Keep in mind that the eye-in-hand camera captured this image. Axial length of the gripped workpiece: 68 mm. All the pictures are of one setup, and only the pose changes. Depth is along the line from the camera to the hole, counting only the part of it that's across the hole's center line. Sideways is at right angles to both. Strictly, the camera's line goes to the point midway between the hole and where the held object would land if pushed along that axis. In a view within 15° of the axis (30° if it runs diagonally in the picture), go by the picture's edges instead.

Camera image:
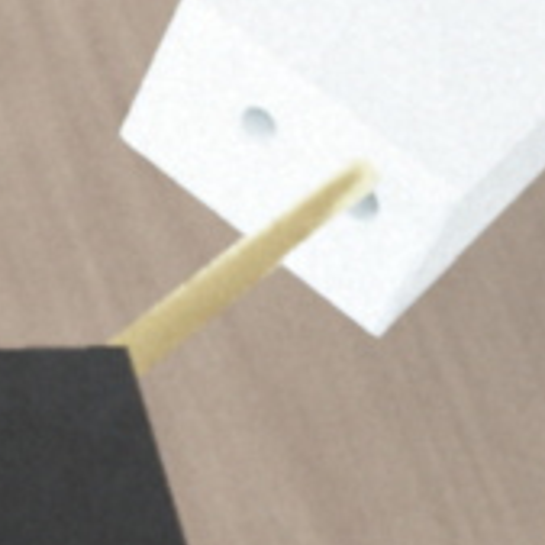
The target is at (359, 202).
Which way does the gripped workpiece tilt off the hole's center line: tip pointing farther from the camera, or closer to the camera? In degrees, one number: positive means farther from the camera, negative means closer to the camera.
-1.4
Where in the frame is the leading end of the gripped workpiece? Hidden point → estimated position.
(363, 171)

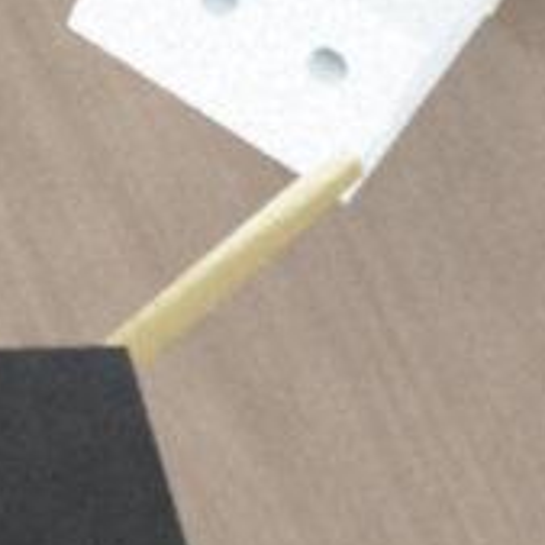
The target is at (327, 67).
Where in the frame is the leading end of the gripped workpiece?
(346, 165)

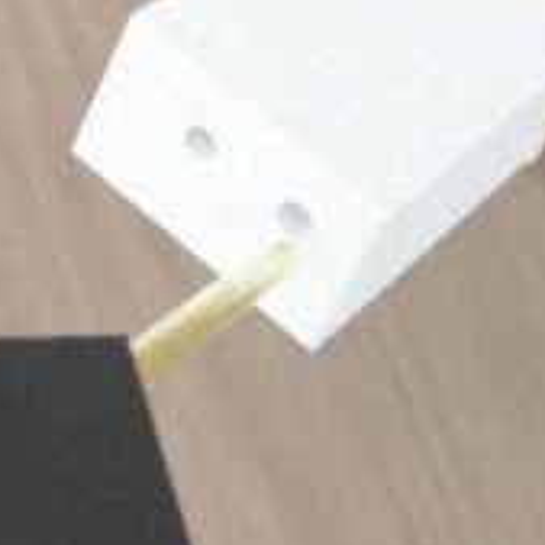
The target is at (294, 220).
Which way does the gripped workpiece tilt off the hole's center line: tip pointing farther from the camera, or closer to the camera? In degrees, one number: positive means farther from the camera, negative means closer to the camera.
+15.0
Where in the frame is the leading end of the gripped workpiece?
(282, 258)

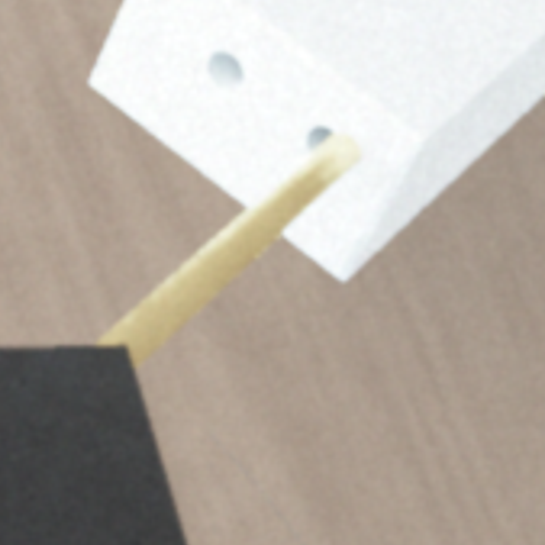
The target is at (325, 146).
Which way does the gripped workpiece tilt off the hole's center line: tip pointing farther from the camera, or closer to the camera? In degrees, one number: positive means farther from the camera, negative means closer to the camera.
-1.2
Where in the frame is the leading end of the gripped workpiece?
(345, 149)

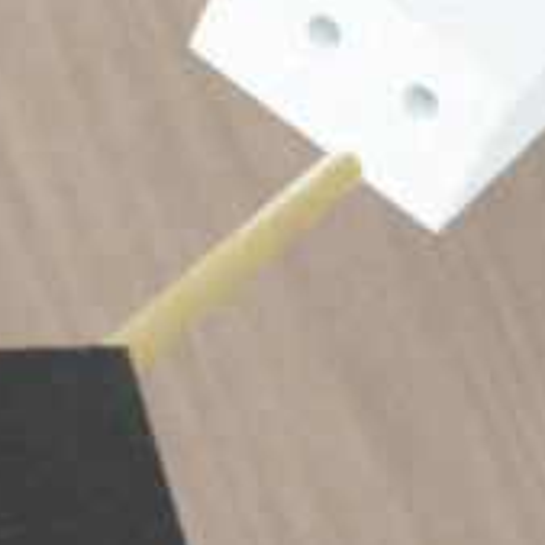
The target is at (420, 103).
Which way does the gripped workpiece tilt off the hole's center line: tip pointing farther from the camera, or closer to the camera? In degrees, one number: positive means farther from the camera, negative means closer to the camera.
0.0
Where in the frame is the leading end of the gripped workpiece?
(346, 165)
